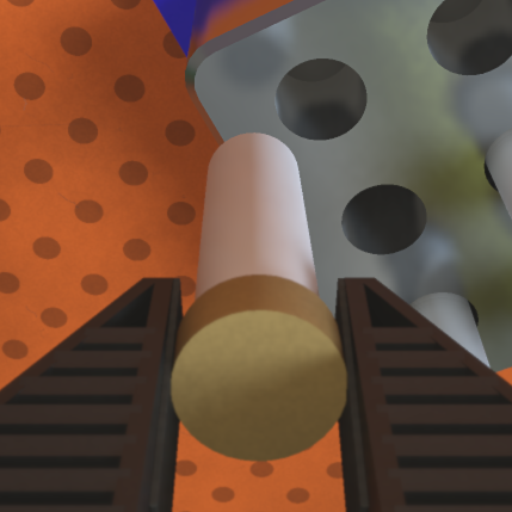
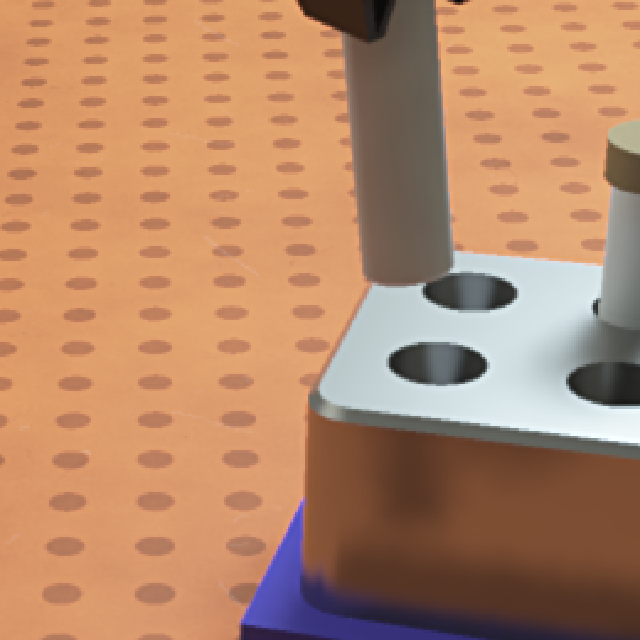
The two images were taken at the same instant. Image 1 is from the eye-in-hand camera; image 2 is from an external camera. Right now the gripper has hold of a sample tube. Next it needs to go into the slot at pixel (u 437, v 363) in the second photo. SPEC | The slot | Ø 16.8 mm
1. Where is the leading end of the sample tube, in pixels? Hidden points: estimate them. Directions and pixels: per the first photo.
[253, 173]
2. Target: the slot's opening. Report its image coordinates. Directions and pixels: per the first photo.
[321, 100]
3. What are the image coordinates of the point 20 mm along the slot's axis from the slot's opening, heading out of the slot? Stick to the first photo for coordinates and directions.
[329, 156]
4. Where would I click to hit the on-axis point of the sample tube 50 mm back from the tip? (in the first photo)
[258, 348]
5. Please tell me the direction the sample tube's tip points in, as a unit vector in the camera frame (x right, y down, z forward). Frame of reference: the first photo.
[-0.02, -0.31, 0.95]
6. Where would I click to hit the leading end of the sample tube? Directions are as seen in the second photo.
[408, 273]
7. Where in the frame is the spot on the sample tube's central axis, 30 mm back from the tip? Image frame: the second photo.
[393, 90]
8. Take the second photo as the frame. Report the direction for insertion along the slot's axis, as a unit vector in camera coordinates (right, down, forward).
[0.06, 0.85, 0.52]
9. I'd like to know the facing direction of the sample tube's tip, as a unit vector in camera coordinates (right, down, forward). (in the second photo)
[0.17, 0.90, 0.40]
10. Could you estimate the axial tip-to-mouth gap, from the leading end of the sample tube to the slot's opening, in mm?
21.6 mm
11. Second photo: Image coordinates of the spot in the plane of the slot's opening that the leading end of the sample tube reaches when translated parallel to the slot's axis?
[401, 392]
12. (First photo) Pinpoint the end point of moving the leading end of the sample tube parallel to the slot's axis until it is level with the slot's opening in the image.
[252, 111]
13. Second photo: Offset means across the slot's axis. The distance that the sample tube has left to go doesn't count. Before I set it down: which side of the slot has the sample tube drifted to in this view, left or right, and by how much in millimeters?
Left, 5.6 millimeters
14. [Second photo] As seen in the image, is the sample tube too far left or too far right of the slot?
Too far left
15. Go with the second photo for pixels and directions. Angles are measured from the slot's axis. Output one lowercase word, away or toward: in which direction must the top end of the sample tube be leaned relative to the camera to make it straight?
toward
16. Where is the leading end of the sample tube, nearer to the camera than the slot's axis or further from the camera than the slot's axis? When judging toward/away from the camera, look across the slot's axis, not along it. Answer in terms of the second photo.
nearer
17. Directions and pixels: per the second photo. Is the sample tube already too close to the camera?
Yes
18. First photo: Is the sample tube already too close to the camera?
No
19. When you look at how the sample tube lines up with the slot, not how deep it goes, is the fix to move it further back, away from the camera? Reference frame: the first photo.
No
